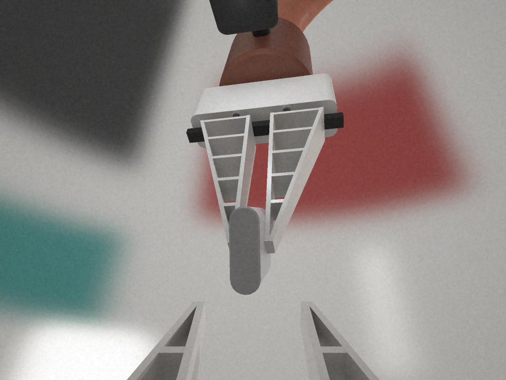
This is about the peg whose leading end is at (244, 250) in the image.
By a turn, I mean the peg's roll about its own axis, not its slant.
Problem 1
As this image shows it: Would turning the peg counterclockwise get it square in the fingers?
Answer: yes
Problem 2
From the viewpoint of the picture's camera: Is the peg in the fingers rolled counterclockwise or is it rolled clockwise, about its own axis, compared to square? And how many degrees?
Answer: clockwise, 2°
